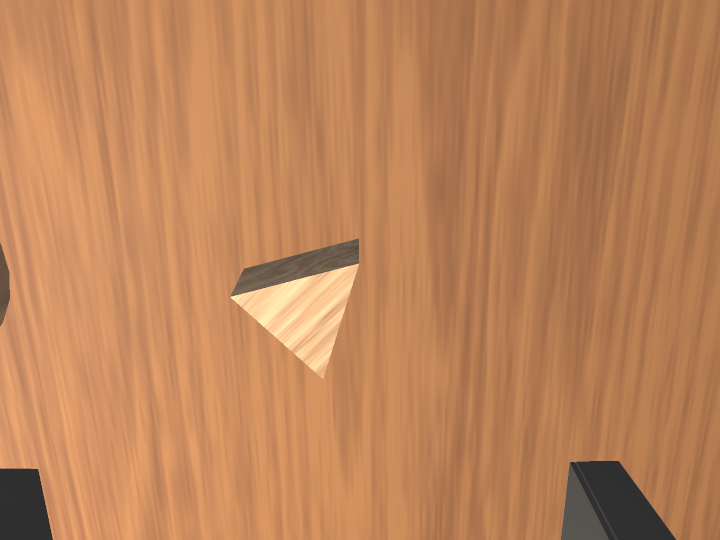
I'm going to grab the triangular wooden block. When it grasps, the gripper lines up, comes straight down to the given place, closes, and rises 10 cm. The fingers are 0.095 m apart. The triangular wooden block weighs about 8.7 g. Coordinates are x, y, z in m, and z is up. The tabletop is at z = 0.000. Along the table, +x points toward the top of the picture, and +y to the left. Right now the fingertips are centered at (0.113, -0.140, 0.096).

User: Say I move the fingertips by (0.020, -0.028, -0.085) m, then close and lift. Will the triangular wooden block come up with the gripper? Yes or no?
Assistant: No
